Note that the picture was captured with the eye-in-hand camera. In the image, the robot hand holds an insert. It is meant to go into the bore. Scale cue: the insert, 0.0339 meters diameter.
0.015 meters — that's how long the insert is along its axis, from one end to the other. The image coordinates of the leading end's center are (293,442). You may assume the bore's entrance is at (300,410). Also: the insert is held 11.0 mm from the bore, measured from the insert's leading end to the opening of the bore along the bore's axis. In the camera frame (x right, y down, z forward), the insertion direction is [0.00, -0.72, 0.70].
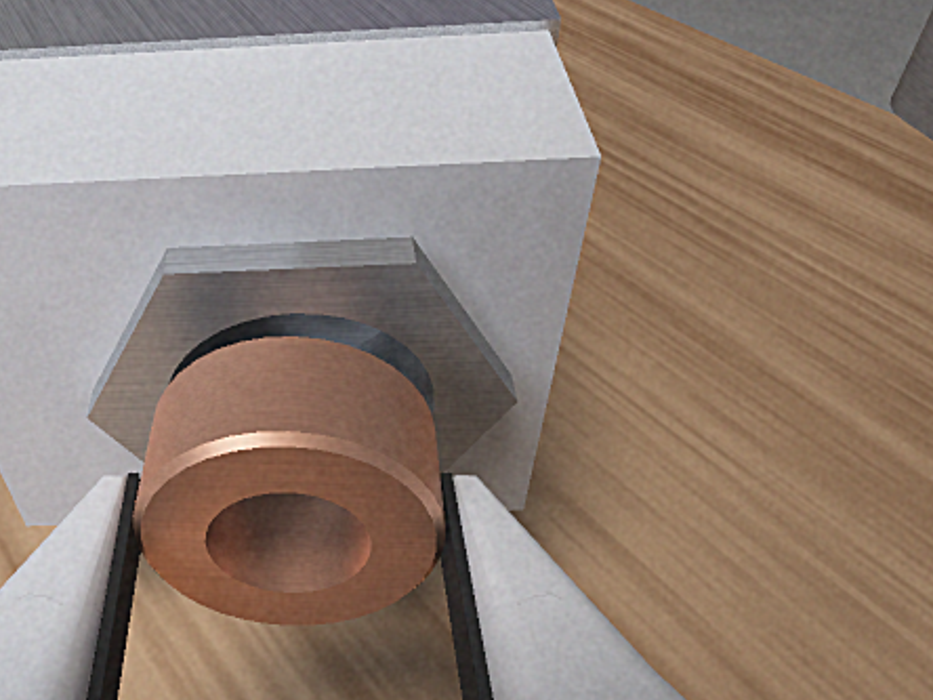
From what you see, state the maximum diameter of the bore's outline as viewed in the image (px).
268
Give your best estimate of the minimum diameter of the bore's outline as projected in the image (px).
174
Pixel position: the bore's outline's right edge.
(433,409)
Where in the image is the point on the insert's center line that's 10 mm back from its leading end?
(289,509)
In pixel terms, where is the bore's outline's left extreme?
(166,410)
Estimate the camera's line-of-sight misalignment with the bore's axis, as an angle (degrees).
50
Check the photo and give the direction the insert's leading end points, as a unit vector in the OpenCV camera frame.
[0.04, -0.66, 0.75]
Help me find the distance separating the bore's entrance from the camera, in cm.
12.2 cm
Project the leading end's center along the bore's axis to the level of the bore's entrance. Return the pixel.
(293,374)
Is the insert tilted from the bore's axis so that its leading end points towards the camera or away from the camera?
away
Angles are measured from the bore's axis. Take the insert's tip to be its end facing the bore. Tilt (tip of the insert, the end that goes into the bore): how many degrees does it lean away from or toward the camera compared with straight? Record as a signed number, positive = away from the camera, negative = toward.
4°
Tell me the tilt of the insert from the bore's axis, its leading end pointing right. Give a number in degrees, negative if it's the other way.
2
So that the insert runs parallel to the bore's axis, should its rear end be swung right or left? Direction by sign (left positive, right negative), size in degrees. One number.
-2
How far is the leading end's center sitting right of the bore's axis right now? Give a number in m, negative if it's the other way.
-0.0009
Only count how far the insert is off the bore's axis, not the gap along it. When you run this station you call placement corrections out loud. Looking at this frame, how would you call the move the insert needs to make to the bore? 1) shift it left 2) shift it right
2
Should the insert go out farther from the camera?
Yes
